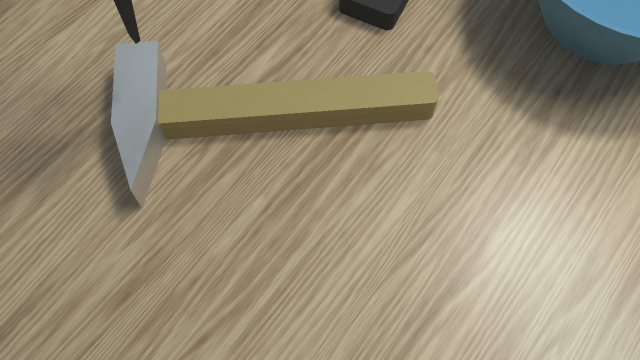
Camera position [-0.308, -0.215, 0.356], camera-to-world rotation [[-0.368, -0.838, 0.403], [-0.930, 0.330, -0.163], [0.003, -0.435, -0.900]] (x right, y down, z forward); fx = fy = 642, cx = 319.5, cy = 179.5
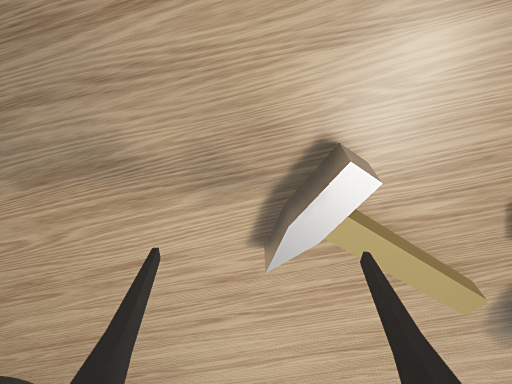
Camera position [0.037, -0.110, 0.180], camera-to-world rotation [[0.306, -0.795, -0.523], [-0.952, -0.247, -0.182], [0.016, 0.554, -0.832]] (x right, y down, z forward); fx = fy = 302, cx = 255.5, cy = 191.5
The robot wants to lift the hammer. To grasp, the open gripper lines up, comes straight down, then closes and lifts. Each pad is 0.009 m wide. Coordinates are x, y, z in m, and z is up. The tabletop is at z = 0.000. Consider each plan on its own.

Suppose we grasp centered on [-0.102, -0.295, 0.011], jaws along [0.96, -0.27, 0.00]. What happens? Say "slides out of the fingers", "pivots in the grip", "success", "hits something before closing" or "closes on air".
pivots in the grip

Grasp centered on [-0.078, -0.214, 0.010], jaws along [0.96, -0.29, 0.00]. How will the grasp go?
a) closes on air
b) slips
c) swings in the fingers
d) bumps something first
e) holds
e

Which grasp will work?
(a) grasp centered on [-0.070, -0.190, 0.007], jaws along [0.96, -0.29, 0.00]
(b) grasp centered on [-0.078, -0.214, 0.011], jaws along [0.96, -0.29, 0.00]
(b)
